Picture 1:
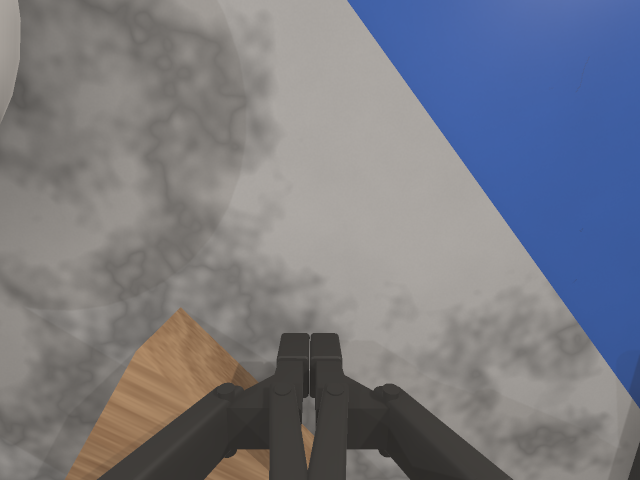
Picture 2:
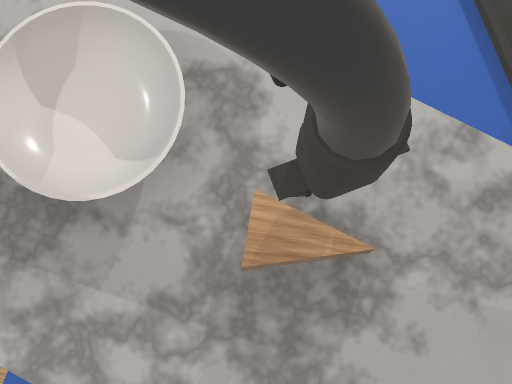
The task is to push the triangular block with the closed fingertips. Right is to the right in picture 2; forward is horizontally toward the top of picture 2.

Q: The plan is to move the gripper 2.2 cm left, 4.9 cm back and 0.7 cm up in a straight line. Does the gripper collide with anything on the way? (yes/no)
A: yes
